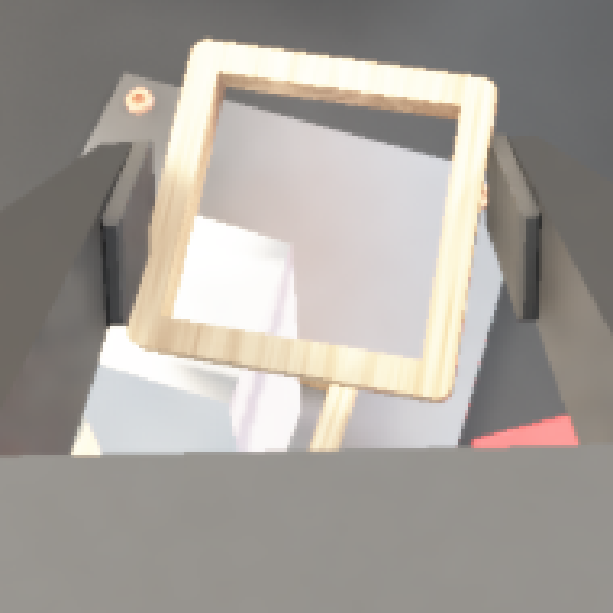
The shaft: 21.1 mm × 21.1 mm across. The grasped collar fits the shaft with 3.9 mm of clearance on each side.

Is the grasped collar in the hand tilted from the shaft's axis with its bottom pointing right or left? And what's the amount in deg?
8° right
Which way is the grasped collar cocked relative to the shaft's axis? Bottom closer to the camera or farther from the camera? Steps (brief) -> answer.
If it were straight, the grasped collar would be seen about 30° from end-on
It's seen about 16° from end-on
Its rear end leans 30 - 16 = 14° closer to the camera, so its bottom points farther from the camera
=> farther
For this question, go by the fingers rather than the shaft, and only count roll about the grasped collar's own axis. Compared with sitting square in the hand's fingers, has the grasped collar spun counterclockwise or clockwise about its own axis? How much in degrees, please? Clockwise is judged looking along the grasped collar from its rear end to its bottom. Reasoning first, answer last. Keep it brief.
Across its bottom, its midline runs from [170, 196] to [475, 244]
Square in the fingers, that would run from [166, 227] to [476, 213]
So it's rolled about 12° clockwise
=> 12° clockwise
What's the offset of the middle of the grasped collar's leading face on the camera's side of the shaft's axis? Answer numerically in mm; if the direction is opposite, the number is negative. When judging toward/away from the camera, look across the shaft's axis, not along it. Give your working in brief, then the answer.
Bottom at [319, 220], shaft at [177, 295]
Gap along the axis ≈ 8.0 mm
Pushed straight on, it lands at [320, 253]
Its miss has a component of 23.7 px farther from the camera
Scale that way ≈ 7.52 px/mm
Offset = 23.7 / 7.52 = 3.2 mm
=> -3.2
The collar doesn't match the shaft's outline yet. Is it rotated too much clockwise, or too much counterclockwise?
It's rotated too much counterclockwise.
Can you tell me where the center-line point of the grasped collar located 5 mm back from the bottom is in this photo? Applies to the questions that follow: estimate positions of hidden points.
[314, 209]
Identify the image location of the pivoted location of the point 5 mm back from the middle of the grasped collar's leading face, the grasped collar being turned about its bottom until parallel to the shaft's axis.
[319, 198]
